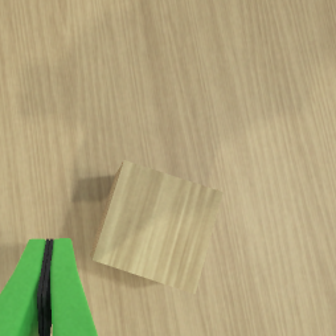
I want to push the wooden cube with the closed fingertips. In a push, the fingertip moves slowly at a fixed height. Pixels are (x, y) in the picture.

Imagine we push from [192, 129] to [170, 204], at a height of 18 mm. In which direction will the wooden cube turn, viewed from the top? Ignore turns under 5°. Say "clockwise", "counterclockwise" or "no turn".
clockwise

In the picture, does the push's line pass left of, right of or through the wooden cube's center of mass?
Right of it

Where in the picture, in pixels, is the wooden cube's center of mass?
[149, 226]
